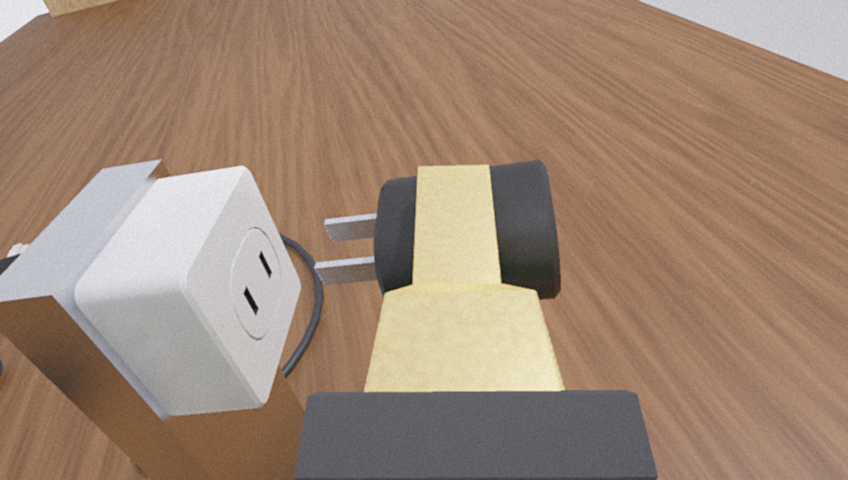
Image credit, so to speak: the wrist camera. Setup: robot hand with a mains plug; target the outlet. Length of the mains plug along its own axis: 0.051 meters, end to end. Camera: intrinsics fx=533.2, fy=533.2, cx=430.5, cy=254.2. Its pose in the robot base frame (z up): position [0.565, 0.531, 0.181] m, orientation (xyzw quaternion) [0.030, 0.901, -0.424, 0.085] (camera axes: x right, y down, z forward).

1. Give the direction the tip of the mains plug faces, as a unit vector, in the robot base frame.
[1.00, -0.05, -0.01]

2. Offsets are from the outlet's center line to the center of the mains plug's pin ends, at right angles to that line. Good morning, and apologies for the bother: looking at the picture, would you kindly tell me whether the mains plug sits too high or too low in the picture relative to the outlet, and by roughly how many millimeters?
Too high, by 5.0 mm

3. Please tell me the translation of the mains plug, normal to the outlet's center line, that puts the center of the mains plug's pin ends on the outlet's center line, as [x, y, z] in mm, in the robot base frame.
[0.0, 0.6, -5.9]

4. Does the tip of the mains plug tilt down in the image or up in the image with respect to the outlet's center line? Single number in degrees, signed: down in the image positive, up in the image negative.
-1

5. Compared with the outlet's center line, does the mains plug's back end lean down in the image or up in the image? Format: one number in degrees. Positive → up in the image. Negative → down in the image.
-1

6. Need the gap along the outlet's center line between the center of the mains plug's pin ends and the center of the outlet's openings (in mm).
17.9

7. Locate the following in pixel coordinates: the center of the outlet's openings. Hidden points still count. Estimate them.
(258, 282)

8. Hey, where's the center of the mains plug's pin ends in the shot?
(323, 252)

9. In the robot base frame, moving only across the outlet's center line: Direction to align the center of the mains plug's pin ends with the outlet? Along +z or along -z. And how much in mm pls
5.9 mm -z

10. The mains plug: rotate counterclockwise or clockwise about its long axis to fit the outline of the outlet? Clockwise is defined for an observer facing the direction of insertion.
clockwise

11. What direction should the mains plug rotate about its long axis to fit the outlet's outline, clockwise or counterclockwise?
clockwise

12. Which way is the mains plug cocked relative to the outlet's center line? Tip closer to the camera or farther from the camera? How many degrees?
2° farther

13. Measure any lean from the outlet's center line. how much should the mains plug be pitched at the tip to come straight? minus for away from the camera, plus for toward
+2°

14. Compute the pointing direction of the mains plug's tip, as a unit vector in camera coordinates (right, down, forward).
[-0.98, 0.10, 0.17]

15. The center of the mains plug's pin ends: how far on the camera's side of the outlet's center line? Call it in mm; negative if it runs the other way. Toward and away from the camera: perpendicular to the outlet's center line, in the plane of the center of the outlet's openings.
3.2

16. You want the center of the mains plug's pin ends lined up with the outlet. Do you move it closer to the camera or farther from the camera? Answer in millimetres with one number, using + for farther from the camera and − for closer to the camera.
3.2
